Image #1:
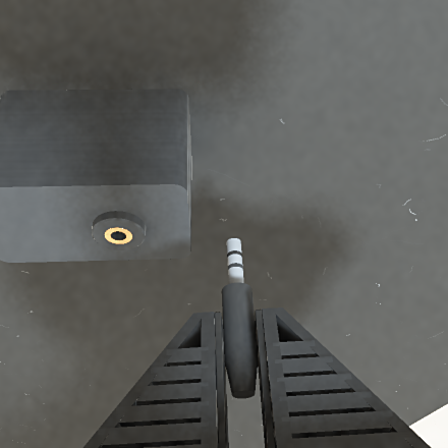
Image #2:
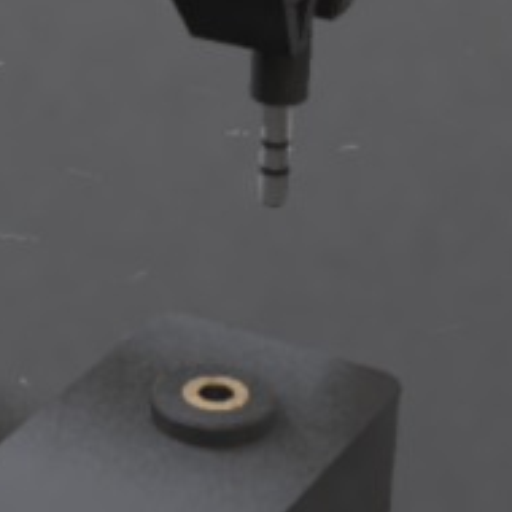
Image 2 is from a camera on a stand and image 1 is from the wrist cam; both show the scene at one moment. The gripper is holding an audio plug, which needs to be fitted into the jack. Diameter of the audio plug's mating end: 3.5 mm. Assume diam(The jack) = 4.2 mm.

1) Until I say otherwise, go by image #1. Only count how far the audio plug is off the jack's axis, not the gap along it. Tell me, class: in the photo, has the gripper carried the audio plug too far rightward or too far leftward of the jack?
It has carried it too far rightward.

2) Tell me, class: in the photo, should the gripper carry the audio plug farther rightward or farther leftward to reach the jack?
It should carry it farther leftward.

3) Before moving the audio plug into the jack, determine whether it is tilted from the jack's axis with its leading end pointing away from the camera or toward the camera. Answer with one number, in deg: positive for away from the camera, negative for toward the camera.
0.0

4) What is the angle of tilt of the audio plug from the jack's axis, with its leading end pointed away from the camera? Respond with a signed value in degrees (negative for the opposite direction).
0.0

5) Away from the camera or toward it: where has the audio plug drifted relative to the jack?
Toward it

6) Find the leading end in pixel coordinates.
(233, 240)

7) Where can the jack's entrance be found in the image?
(118, 235)

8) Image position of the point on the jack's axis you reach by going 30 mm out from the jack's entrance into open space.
(104, 341)

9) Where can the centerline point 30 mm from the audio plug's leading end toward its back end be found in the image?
(241, 359)

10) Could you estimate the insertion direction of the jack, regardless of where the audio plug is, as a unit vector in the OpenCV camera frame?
[-0.05, -0.76, 0.65]

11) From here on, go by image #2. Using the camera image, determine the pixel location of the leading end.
(272, 202)

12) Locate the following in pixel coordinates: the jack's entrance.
(215, 393)

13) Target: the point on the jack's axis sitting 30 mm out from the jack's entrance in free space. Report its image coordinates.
(227, 146)

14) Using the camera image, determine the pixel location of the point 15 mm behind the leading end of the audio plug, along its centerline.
(279, 87)

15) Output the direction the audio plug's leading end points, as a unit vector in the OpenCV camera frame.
[-0.06, 0.87, 0.49]

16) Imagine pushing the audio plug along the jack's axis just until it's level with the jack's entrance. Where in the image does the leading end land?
(268, 267)

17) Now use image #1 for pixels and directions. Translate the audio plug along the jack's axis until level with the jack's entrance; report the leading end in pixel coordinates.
(231, 213)
